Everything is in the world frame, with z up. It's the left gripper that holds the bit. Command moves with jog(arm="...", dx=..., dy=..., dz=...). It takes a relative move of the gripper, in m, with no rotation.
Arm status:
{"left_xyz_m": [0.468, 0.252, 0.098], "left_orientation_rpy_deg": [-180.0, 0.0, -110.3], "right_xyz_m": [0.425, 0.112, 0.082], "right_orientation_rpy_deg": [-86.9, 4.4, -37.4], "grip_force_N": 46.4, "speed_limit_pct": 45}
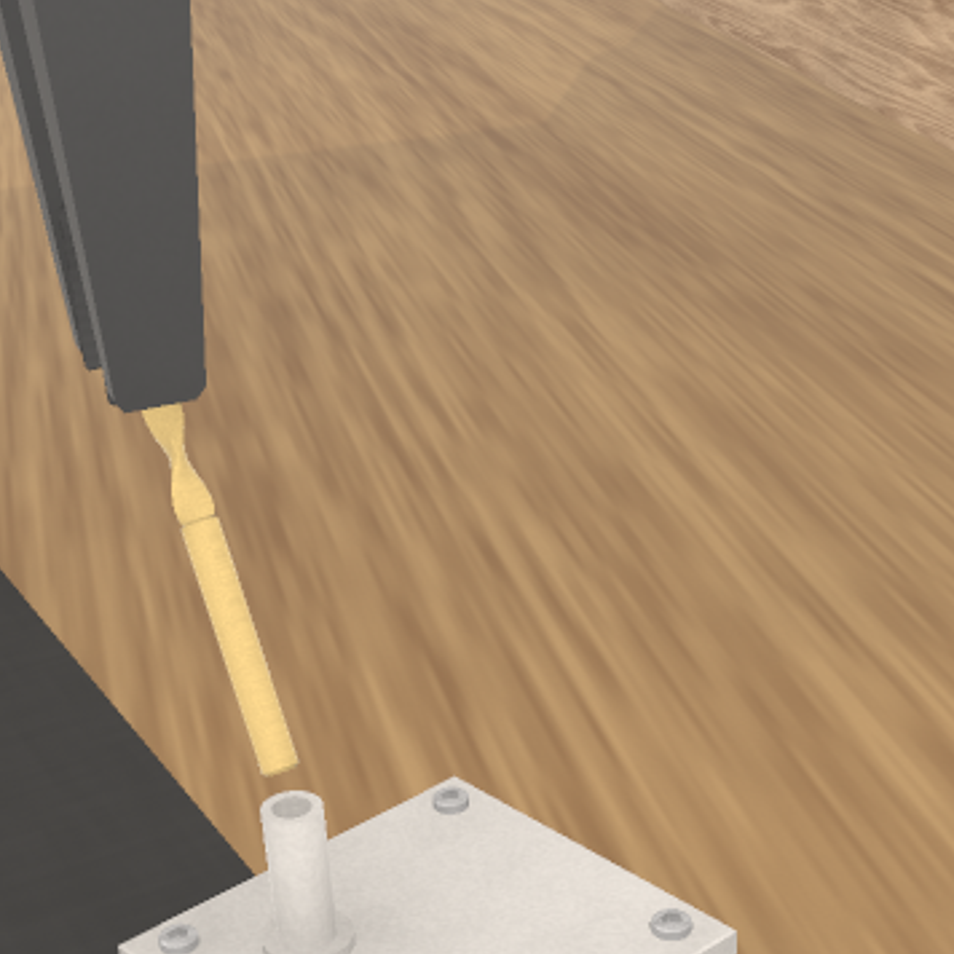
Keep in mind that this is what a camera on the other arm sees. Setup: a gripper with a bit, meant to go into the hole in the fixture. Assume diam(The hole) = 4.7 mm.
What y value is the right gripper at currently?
0.112
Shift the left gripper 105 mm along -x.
jog(arm="left", dx=-0.105, dy=0.000, dz=0.000)
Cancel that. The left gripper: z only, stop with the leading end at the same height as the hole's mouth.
jog(arm="left", dx=0.000, dy=0.000, dz=-0.001)
